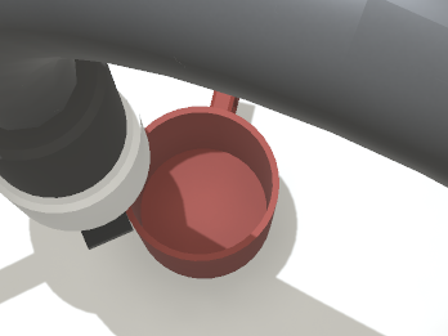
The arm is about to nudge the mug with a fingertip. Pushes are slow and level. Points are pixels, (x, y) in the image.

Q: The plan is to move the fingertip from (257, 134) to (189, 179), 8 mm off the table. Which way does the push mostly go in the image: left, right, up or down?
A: left

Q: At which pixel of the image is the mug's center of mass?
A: (204, 190)

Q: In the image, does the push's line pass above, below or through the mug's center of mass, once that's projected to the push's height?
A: Above it

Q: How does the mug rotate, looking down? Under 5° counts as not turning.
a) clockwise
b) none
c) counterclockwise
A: c
